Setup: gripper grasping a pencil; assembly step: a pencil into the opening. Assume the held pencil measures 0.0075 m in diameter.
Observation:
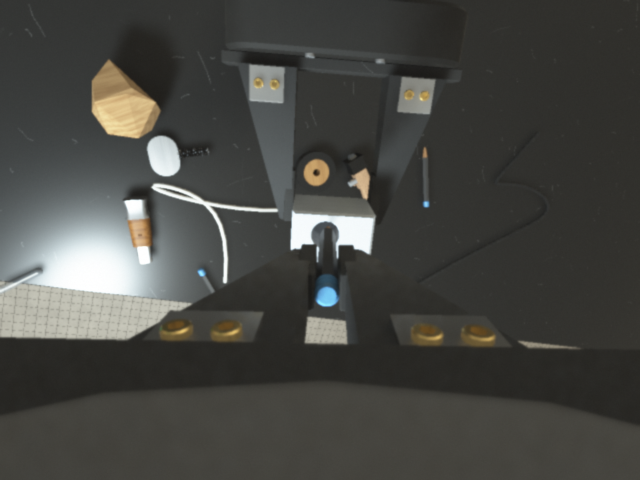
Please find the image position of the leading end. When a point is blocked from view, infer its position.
x=327, y=226

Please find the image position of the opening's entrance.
x=325, y=234

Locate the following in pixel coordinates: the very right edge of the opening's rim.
x=339, y=233

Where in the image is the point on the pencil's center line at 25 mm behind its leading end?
x=327, y=239

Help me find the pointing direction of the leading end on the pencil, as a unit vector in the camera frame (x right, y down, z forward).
[0.02, -0.26, 0.97]

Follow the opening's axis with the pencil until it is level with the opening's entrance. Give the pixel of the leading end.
x=327, y=225

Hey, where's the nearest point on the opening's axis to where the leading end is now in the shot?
x=325, y=236

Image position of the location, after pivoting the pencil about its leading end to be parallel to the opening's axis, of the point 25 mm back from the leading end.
x=330, y=244

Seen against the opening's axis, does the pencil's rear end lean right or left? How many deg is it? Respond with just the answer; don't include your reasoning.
left, 2°

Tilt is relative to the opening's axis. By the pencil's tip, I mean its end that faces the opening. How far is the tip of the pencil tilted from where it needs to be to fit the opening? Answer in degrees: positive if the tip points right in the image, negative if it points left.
+2°

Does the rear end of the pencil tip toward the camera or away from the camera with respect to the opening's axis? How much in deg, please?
toward, 6°

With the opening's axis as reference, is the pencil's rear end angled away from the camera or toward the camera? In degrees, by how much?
toward, 6°

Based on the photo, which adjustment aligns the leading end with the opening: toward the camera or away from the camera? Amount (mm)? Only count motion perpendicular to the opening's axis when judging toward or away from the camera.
away, 5.2 mm

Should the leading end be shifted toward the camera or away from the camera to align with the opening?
away
